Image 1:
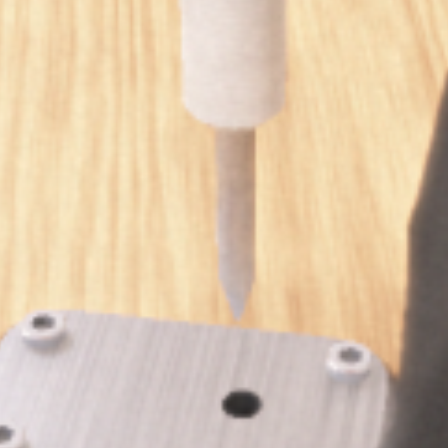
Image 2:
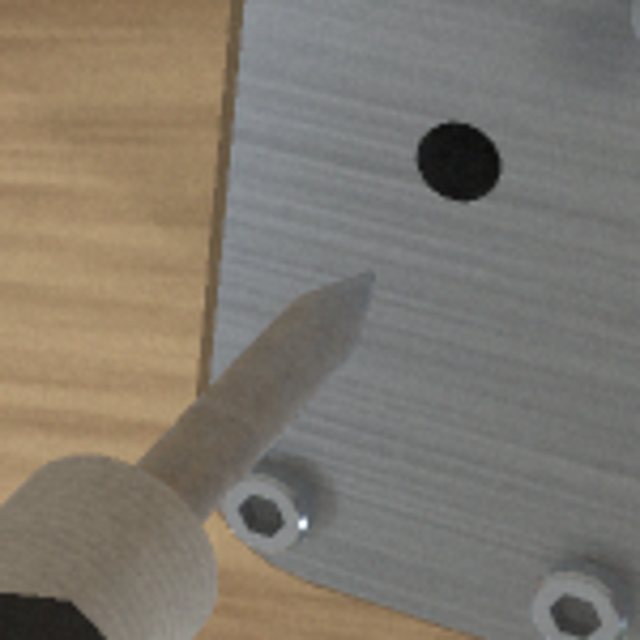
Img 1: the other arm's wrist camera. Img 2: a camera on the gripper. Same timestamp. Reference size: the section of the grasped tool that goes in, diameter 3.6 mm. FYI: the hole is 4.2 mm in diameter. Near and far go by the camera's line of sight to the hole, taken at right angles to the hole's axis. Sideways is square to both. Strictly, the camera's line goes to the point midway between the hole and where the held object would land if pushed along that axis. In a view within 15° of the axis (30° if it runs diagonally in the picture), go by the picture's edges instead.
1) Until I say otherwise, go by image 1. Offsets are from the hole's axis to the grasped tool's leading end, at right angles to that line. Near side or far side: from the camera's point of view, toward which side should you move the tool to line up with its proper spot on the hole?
Far side
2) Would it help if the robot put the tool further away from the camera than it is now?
Yes
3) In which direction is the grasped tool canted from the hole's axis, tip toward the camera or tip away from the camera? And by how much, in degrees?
0 deg
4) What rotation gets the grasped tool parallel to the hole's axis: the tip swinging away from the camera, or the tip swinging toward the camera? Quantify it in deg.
0 deg
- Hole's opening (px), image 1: [242, 404]
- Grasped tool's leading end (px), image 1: [237, 318]
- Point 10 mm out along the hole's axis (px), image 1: [241, 330]
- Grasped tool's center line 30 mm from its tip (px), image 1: [234, 57]
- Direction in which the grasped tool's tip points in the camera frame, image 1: [0.00, 0.75, 0.66]
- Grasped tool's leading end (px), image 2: [370, 276]
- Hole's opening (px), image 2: [458, 162]
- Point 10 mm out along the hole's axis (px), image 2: [375, 248]
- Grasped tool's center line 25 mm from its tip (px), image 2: [122, 544]
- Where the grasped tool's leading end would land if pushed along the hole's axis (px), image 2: [472, 170]
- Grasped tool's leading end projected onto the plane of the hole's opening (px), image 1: [238, 408]
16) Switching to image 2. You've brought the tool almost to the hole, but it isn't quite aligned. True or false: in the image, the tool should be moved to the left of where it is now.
True
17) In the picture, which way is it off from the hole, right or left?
right
